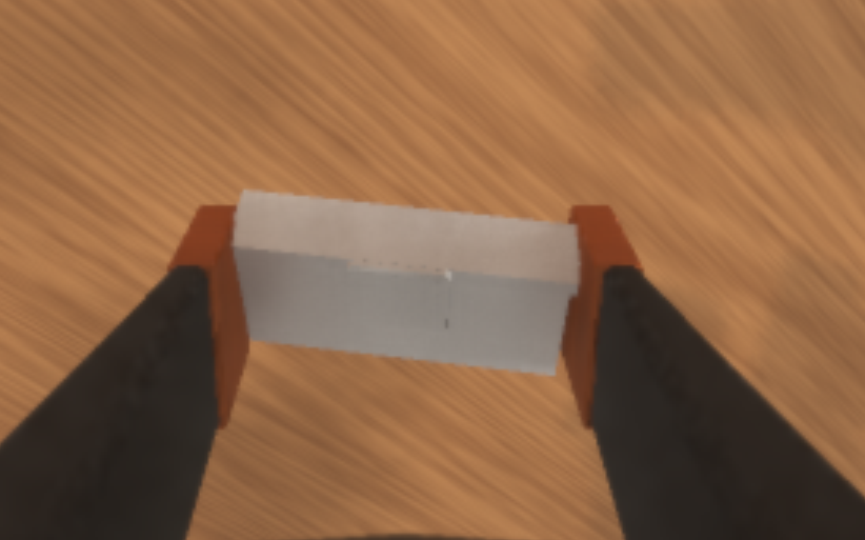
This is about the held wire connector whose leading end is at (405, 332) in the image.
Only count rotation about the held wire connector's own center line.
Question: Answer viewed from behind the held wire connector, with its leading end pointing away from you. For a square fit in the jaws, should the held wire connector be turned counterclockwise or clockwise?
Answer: counterclockwise
